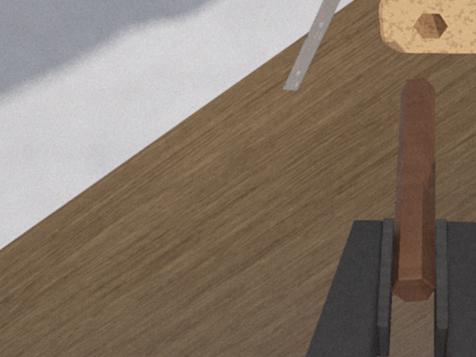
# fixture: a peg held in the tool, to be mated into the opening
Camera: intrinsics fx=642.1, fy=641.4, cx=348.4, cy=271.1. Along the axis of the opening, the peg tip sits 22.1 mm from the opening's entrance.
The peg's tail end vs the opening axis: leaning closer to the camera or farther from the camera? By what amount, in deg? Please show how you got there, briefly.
If it were straight, the peg would be seen about 44° from end-on
It's seen about 35° from end-on
Its tail end leans 44 - 35 = 9° closer to the camera, so its leading end points farther from the camera
=> 9° closer
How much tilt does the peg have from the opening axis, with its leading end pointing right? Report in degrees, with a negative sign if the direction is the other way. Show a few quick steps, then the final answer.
Leading end at (417, 90)
50 mm back along its center line: (414, 234)
If it were straight, that would be at (398, 255)
The difference has a component of 13.6 px right
At about 4.73 px/mm, that's 13.6 / 4.73 = 2.9 mm
Its tail end leans asin(2.9 / 50) = 3° that way, so its leading end points left
=> -3
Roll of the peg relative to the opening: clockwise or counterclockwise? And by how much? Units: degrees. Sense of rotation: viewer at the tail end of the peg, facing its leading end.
8° counterclockwise
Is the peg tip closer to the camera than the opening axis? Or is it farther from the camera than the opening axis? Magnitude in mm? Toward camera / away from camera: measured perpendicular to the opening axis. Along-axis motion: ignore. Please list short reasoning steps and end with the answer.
Leading end at (417, 90), opening at (430, 26)
Gap along the axis ≈ 22.1 mm
Pushed straight in, it lands at (424, 32)
Its miss has a component of 6.5 px farther from the camera
Scale that way ≈ 3.07 px/mm
Offset = 6.5 / 3.07 = 2.1 mm
=> 2.1 mm farther
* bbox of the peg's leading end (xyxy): [401, 76, 434, 103]
